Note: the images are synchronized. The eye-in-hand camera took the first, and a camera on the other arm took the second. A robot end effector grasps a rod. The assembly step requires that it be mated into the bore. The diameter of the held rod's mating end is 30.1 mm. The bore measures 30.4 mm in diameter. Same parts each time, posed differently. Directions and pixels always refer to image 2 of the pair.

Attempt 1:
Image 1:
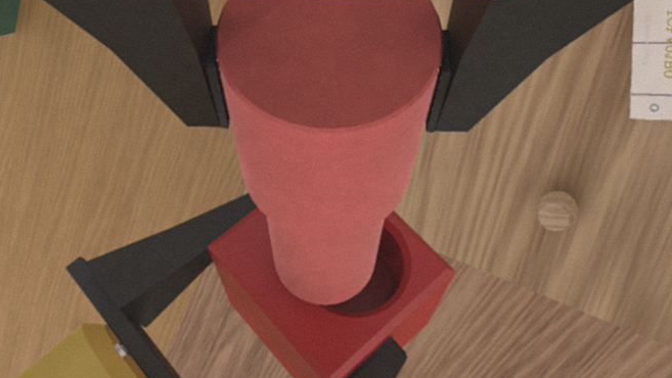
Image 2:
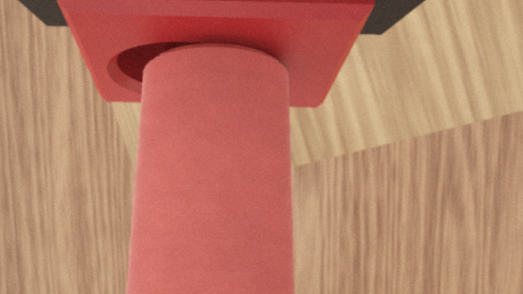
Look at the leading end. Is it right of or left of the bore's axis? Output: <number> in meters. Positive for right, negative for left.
0.0065

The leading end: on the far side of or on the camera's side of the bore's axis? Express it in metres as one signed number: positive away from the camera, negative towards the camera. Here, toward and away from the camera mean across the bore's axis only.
-0.0062

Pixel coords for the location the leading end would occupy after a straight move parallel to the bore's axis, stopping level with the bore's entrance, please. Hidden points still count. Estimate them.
[215, 64]

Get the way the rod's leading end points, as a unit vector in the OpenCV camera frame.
[0.03, -0.91, 0.41]

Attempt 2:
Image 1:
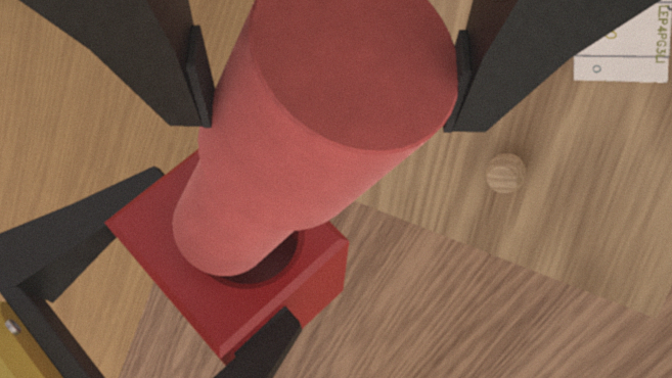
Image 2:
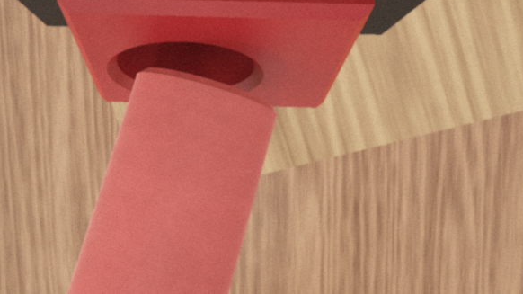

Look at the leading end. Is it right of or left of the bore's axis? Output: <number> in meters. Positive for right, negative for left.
0.0051

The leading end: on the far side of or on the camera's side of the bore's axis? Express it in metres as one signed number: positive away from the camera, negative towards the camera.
-0.0052

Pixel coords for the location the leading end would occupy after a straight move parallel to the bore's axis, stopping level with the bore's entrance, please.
[209, 66]

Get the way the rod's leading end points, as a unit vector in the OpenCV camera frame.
[0.28, -0.94, 0.19]

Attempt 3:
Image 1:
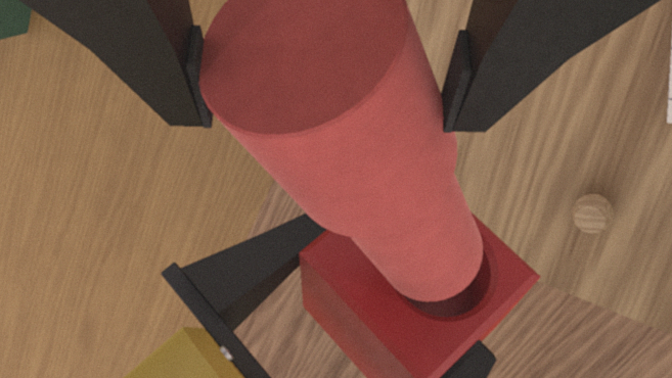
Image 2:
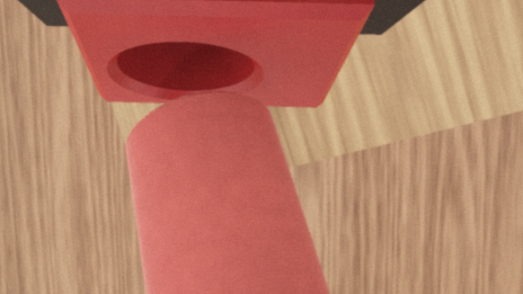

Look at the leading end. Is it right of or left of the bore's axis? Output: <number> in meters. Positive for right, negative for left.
0.0034

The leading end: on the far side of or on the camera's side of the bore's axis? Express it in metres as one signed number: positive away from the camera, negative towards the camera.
-0.0046

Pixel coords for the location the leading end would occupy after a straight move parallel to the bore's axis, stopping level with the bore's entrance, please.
[201, 67]

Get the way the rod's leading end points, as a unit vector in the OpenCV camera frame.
[-0.20, -0.76, 0.62]

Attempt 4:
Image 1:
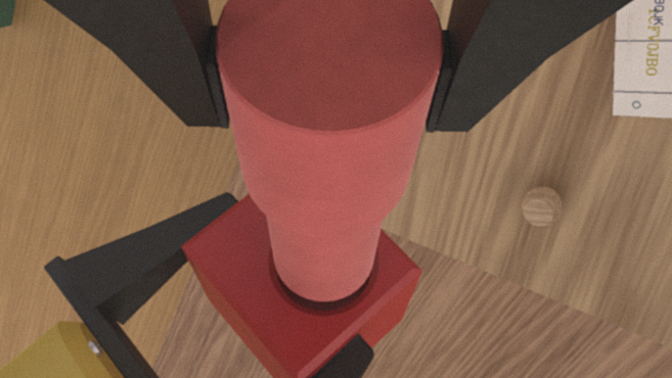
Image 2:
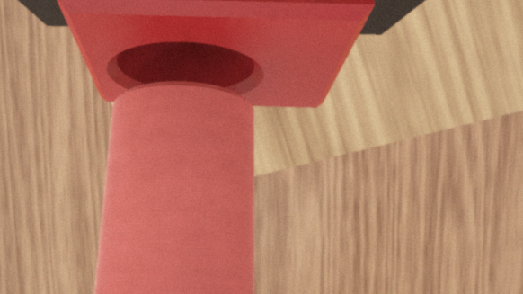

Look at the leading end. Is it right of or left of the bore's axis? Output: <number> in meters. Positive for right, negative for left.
0.0000

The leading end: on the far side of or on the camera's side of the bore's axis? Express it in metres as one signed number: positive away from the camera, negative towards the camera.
0.0000

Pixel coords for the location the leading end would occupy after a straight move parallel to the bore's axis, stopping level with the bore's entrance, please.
[185, 74]

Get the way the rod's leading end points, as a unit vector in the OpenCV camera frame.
[0.03, -0.91, 0.41]

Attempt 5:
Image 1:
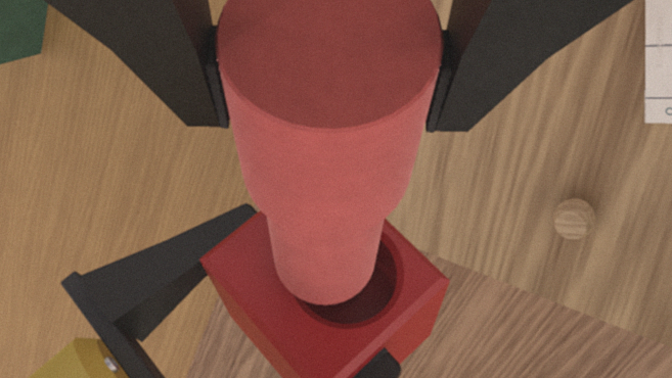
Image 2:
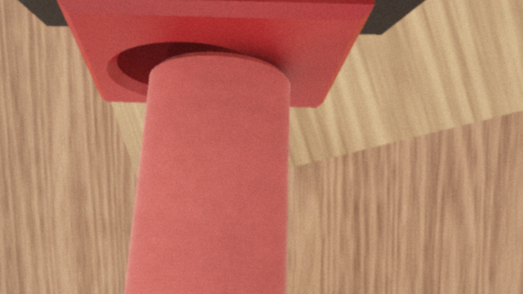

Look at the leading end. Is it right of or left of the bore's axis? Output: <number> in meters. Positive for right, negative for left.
0.0075

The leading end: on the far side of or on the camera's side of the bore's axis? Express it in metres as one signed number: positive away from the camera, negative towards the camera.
-0.0020

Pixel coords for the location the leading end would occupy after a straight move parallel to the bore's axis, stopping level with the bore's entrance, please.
[220, 72]

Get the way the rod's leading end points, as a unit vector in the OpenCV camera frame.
[0.08, -0.92, 0.39]

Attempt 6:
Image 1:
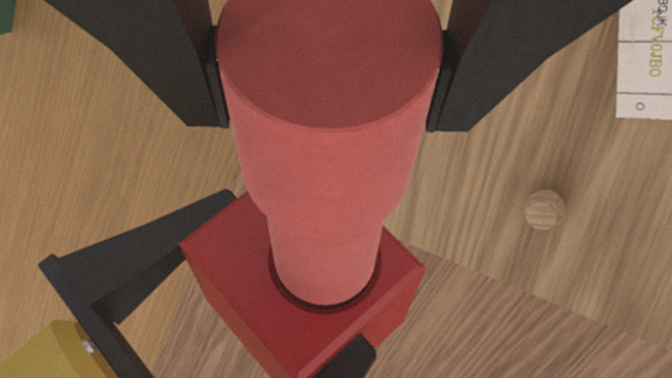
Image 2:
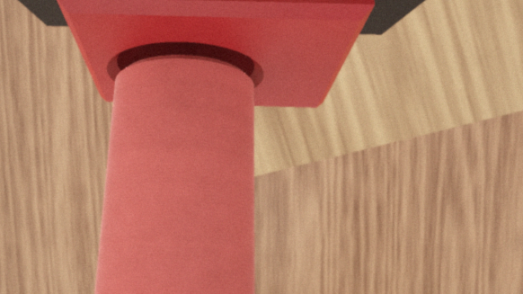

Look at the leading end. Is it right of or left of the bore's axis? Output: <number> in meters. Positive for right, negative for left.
0.0000

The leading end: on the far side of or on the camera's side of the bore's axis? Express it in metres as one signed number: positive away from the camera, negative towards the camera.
0.0000

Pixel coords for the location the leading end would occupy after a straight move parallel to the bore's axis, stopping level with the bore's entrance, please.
[185, 74]

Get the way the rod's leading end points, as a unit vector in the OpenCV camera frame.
[0.03, -0.91, 0.41]
